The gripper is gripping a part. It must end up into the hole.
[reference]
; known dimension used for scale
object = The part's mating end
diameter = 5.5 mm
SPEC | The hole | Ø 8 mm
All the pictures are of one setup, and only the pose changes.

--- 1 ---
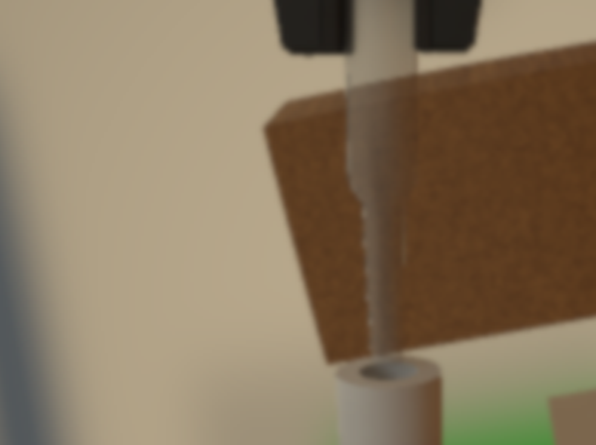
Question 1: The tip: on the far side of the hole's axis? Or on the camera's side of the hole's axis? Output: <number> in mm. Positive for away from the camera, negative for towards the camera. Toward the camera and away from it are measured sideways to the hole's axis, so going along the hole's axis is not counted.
0.0
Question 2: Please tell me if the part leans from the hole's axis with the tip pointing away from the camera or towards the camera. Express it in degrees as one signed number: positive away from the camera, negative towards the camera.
0
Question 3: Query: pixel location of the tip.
(388, 360)

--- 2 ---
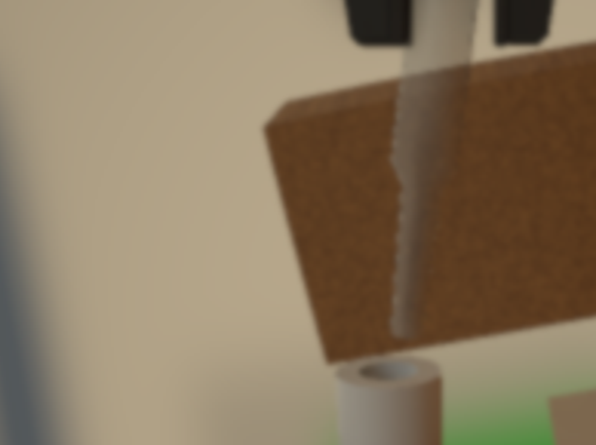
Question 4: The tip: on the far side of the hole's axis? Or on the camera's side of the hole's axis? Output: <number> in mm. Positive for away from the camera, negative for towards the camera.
7.9
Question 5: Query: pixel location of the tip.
(406, 334)

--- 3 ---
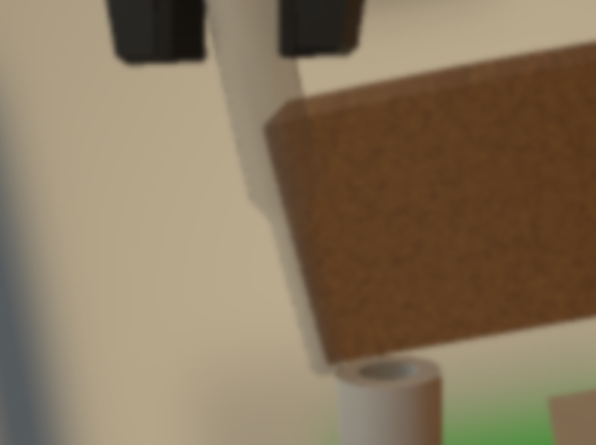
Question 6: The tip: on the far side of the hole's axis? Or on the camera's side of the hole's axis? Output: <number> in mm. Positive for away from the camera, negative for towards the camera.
-3.9
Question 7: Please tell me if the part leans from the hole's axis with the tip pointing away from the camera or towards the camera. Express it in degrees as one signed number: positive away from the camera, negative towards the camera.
7
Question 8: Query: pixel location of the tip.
(328, 368)
